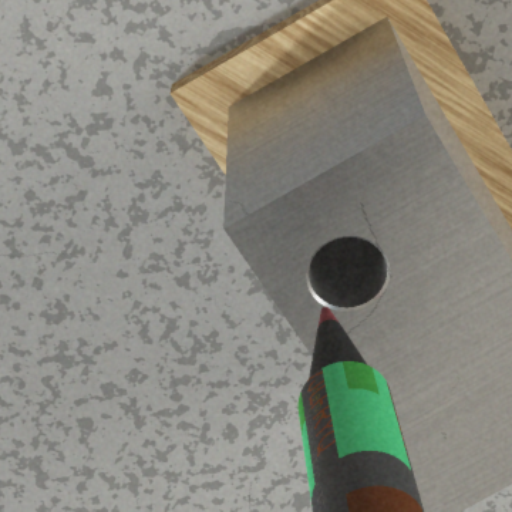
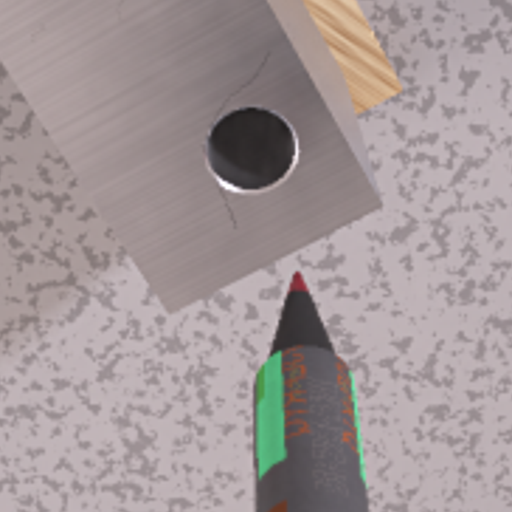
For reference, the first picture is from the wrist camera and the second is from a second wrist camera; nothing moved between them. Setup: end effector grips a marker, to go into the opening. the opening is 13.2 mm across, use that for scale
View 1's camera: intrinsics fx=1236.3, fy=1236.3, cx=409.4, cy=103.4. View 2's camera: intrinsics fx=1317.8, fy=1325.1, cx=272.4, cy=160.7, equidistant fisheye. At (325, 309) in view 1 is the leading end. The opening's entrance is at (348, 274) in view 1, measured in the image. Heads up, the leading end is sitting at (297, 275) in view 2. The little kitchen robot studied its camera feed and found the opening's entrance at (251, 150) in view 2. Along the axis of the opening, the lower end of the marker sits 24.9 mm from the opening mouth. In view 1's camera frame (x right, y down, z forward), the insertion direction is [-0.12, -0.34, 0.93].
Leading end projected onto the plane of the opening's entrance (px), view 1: (316, 235)
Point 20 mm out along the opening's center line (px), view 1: (358, 335)
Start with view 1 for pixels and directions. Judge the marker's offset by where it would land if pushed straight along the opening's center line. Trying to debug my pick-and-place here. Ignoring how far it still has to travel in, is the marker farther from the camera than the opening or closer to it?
Closer
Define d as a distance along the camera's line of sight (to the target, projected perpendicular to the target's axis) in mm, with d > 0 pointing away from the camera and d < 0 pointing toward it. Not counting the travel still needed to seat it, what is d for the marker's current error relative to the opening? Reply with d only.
-8.0
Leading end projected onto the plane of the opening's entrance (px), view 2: (285, 196)
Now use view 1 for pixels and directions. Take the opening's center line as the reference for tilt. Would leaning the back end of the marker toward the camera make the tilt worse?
Yes
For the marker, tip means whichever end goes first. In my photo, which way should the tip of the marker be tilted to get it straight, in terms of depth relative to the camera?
Toward the camera
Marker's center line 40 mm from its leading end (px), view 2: (308, 465)
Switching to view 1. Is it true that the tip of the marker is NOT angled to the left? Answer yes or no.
no
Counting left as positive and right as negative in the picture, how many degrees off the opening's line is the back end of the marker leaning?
-2°
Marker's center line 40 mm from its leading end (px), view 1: (358, 469)
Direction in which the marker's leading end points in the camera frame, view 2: [-0.02, -0.43, 0.90]
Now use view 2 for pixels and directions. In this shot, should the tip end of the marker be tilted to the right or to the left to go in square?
It should be tilted to the left.
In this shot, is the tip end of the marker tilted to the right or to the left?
It's tilted to the right.
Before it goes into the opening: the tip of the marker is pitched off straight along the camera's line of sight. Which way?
Toward the lens
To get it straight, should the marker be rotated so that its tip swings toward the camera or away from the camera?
Away from the camera
